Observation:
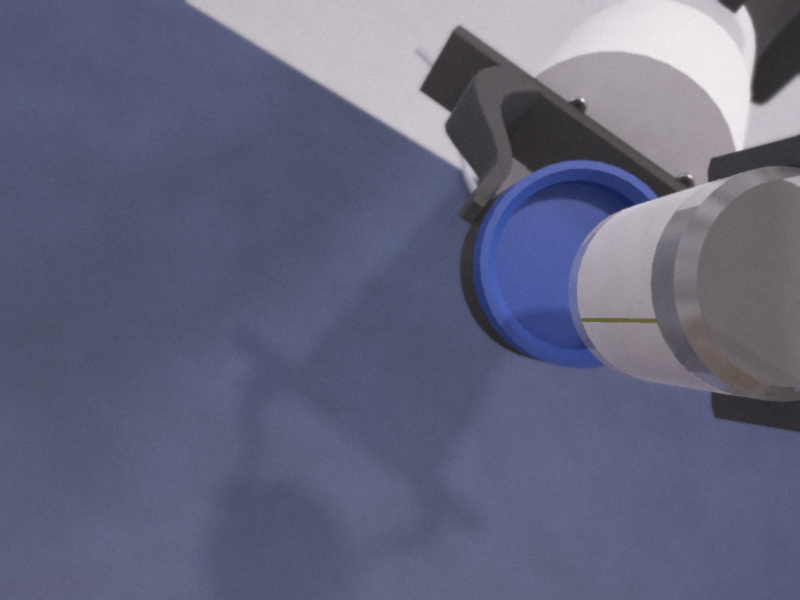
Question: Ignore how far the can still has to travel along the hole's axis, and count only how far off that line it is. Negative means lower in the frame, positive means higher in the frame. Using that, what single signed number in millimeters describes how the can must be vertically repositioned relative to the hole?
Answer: +6.4 mm

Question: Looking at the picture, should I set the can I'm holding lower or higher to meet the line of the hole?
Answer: higher

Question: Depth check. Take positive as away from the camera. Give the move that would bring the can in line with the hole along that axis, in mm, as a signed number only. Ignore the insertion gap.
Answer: -5.2

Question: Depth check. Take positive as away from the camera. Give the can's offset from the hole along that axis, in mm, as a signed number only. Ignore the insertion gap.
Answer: +5.2

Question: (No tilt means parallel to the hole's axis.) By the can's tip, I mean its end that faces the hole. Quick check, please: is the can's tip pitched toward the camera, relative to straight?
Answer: Yes

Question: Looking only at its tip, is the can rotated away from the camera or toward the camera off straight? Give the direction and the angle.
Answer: Toward the camera, 3°

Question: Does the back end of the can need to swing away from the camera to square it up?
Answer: No
